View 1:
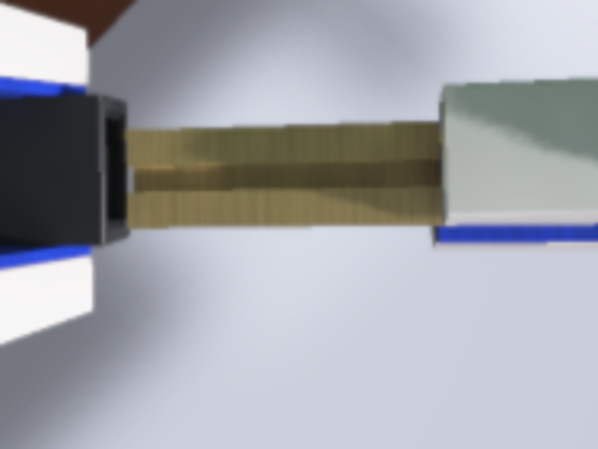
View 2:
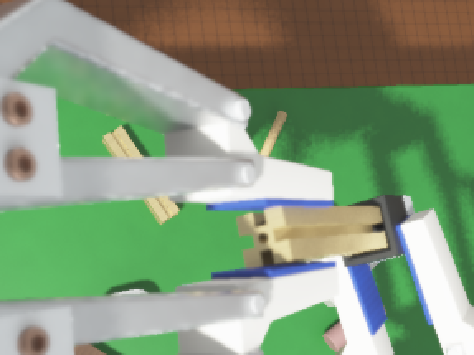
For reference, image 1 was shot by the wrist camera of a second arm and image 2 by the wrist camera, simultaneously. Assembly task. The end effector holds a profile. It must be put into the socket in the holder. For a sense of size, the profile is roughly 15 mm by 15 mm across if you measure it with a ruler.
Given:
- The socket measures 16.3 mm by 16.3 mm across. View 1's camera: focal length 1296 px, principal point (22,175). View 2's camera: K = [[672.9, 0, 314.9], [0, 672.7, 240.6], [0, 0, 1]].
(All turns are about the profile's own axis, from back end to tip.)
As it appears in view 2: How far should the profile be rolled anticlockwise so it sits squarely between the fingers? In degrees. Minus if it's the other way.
-8.4
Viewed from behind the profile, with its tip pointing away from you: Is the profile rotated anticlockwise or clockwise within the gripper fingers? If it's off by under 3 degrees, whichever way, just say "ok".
Anticlockwise
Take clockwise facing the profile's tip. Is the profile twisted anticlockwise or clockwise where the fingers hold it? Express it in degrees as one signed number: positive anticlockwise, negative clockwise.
-8.4
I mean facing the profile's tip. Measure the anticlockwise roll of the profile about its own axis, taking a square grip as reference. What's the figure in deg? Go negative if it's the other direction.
-8.4
